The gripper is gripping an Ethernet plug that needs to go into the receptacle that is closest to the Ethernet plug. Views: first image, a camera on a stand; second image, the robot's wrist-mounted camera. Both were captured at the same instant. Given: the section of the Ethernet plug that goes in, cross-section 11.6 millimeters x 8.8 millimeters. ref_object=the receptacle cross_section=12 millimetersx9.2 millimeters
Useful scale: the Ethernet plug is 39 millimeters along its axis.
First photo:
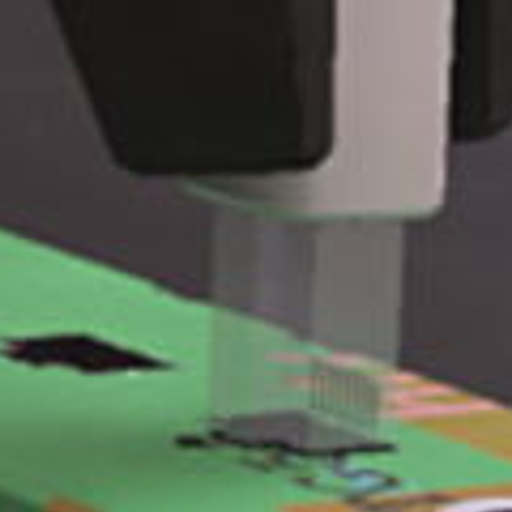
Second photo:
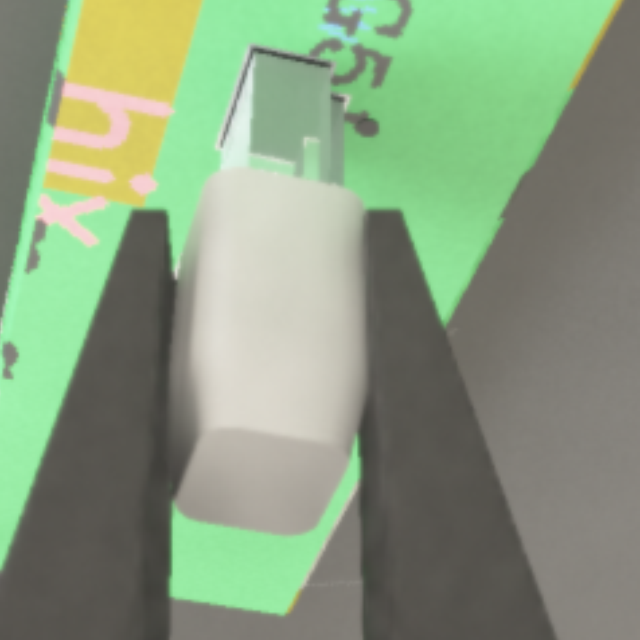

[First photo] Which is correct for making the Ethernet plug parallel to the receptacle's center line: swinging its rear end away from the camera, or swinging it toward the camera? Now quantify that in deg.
0.0 deg
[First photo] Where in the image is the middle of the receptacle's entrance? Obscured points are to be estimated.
(301, 434)
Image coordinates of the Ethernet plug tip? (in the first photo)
(299, 432)
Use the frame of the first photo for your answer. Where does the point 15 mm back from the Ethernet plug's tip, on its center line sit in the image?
(309, 200)
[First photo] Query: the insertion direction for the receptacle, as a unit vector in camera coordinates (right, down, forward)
[-0.07, 0.94, 0.33]
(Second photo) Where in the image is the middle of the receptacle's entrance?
(274, 106)
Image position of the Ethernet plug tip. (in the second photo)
(274, 108)
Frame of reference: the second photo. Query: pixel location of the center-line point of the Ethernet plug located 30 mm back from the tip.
(264, 382)
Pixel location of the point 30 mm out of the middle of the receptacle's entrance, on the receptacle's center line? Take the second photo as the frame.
(263, 380)
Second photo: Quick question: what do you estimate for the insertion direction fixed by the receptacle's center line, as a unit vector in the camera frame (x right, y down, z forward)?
[0.03, -0.75, 0.66]
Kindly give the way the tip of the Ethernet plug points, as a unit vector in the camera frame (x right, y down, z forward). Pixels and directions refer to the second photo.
[0.03, -0.75, 0.66]
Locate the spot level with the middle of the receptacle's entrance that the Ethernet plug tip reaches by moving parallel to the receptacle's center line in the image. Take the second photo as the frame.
(274, 107)
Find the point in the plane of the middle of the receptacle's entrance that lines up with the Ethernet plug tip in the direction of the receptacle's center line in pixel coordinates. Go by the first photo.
(299, 434)
